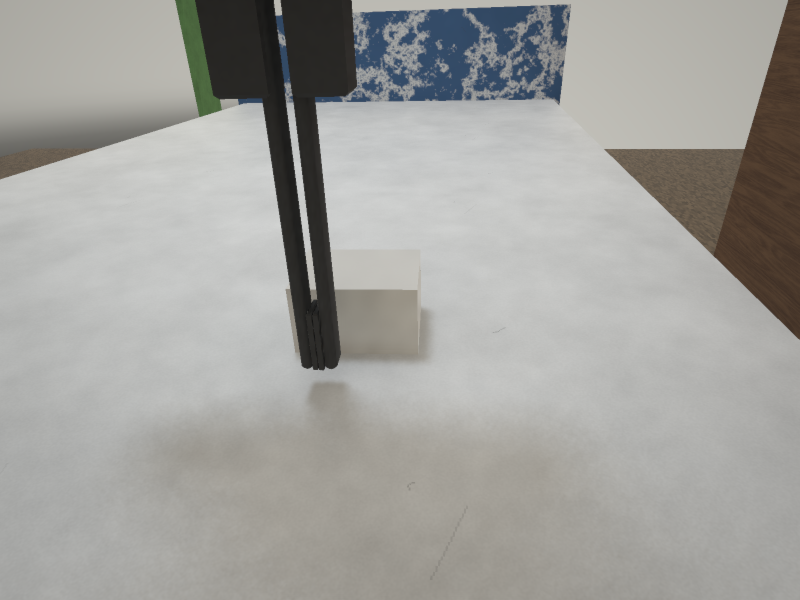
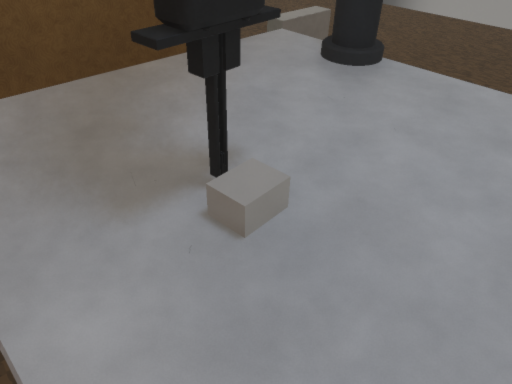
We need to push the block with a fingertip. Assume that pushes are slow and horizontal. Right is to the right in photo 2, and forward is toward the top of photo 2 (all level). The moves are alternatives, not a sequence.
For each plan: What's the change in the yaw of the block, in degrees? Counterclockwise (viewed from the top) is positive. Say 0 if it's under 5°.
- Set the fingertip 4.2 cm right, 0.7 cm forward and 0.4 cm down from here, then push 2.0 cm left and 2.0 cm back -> 16
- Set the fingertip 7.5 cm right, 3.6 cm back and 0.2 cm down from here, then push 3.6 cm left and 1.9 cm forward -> 32
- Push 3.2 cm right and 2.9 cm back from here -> -22
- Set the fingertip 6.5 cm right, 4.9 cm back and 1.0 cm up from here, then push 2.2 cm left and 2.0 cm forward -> 15
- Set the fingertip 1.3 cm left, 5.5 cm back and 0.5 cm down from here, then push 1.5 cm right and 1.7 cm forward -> -9
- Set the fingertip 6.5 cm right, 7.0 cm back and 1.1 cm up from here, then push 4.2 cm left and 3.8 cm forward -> 0
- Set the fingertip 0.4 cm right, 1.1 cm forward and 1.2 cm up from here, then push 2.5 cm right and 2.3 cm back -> -19
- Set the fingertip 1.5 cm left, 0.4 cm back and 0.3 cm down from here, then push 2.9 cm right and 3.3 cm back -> 19
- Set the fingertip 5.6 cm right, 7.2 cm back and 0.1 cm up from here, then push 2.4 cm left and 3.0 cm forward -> 0
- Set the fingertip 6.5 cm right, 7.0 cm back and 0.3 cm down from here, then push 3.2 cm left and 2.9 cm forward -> 0
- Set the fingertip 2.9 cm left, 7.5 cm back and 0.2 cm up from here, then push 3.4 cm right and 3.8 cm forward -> -9
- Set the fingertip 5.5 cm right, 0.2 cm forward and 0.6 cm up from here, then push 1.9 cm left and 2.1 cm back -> 0
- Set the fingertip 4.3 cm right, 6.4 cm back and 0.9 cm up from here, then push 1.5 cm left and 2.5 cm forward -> 0
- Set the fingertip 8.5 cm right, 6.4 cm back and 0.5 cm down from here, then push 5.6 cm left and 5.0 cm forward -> 46
